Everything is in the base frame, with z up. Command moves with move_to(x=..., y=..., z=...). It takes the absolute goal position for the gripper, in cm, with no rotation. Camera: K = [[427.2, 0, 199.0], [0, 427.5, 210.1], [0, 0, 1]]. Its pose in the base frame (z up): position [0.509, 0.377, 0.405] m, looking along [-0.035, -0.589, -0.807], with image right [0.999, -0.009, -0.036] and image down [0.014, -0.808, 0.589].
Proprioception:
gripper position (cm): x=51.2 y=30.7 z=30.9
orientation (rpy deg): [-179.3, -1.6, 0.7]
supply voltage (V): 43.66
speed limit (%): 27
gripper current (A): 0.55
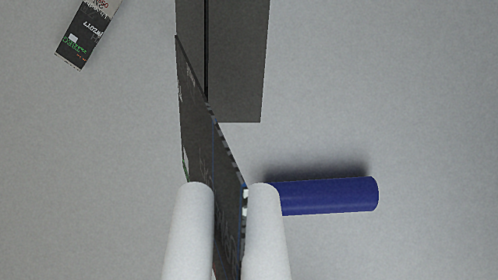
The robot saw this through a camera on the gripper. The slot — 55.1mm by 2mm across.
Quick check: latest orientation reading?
[-179.3, -1.6, 0.7]
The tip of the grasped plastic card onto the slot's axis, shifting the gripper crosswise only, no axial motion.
move_to(x=52.0, y=30.9, z=30.9)
